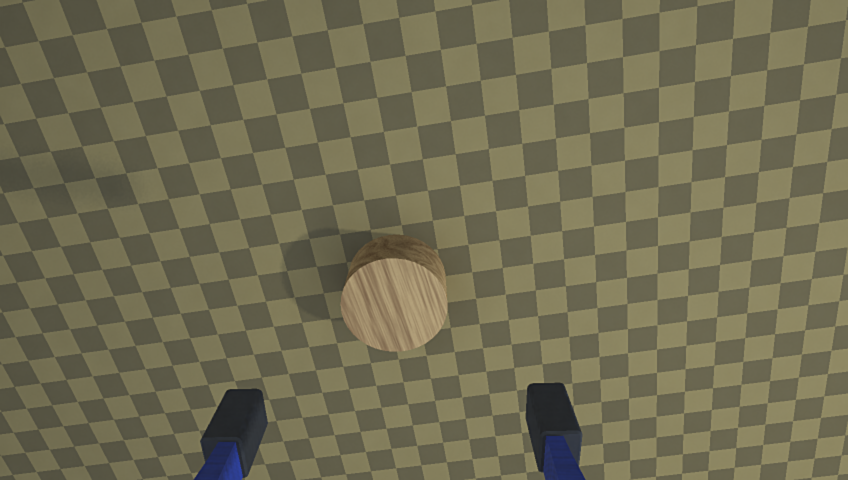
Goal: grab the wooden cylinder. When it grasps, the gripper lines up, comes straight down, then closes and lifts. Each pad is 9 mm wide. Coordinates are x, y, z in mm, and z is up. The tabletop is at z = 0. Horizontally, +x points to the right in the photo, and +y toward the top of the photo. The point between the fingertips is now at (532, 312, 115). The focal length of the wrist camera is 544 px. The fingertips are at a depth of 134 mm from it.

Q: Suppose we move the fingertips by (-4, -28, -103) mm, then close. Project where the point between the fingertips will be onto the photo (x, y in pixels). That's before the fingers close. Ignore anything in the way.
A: (399, 298)

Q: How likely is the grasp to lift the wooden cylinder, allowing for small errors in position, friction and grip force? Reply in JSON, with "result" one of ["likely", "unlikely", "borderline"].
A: {"result": "likely"}

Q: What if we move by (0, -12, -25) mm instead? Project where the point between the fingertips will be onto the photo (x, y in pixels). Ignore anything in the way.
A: (400, 380)

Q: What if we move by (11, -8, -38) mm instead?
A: (437, 342)

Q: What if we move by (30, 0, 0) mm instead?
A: (515, 404)

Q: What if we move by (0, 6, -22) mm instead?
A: (399, 334)

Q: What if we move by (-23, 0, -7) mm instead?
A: (308, 386)

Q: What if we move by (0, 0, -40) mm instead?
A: (402, 318)
